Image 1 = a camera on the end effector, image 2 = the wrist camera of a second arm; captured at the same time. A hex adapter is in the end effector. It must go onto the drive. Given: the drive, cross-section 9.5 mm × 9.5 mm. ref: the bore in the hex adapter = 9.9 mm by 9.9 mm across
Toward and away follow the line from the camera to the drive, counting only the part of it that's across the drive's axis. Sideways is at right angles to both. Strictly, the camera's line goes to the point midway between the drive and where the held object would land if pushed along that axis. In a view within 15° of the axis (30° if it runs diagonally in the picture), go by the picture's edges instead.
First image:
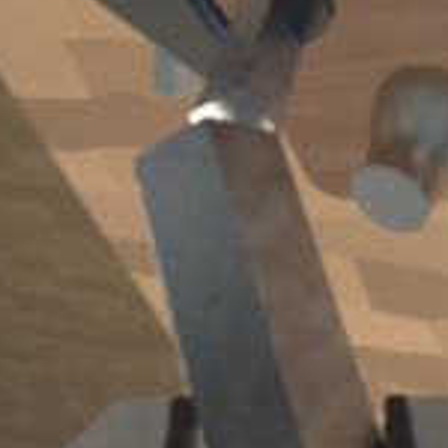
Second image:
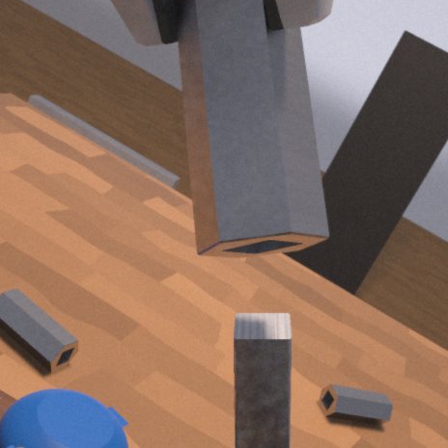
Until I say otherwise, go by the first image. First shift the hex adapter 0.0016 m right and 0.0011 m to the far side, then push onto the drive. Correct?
No. Tilt the hex adapter's back end 28° left and 13° to the near side, pivoting on its leading end. Twist it 35° counterclockwise, as seen from its back end. Then make that move, and slide it straight on.
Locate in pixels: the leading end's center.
(207, 171)
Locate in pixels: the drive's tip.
(235, 127)
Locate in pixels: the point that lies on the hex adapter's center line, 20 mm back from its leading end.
(244, 298)
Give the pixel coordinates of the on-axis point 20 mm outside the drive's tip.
(209, 203)
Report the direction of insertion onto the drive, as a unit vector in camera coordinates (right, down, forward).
[0.11, -0.68, 0.73]
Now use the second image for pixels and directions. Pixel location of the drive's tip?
(262, 325)
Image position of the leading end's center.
(262, 247)
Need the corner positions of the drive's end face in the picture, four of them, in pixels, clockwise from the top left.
(235, 312), (289, 312), (291, 339), (233, 339)
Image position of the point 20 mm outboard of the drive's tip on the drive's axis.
(262, 212)
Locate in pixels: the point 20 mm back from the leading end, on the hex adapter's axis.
(249, 129)
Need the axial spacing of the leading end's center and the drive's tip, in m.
0.0149 m
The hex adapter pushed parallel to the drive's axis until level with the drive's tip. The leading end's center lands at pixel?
(262, 331)
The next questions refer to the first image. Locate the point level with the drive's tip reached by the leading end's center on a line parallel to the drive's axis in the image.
(226, 116)
